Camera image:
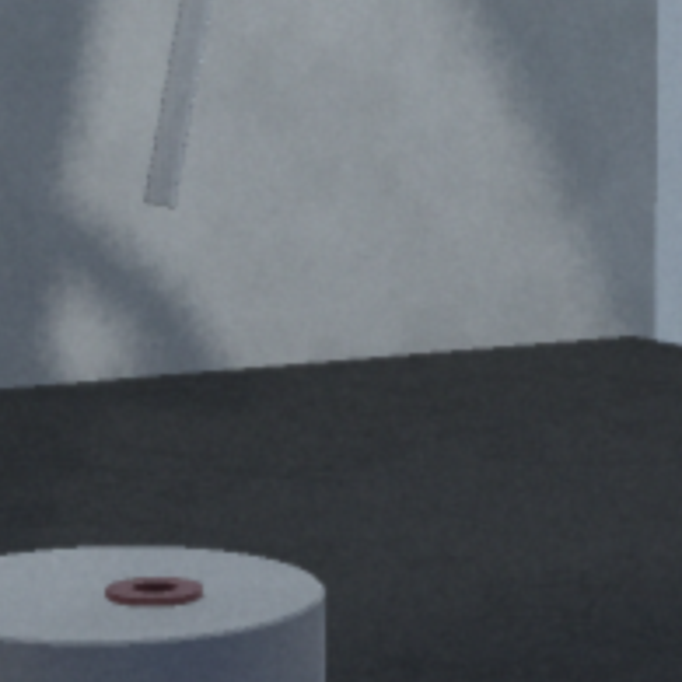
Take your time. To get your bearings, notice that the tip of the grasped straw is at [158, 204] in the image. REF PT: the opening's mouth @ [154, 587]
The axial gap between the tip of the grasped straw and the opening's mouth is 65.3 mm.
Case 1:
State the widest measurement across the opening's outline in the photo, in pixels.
46 px
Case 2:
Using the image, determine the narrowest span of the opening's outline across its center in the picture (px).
10 px
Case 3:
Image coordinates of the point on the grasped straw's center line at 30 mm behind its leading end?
[191, 28]
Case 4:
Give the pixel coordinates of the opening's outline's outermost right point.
[177, 586]
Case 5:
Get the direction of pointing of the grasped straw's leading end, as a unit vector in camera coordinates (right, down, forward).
[-0.18, 0.98, -0.07]
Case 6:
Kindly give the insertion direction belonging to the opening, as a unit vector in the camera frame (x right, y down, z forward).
[0.01, 0.99, 0.12]
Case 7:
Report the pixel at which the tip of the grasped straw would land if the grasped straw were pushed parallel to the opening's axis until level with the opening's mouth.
[164, 590]
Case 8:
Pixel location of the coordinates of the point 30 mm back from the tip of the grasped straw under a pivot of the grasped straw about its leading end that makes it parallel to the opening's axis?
[156, 22]
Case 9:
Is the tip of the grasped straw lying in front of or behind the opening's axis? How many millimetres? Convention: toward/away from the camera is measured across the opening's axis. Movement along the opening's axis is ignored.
Unclear from this view: somewhere between 7.0 mm in front and 5.0 mm behind. A closer look or another angle would help.
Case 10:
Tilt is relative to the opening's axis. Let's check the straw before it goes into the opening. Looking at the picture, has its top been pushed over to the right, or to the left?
Right
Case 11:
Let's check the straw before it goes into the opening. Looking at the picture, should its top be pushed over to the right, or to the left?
Left
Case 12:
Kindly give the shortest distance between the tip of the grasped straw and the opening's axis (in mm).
2.9 mm
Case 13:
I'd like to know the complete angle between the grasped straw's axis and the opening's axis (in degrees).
15°
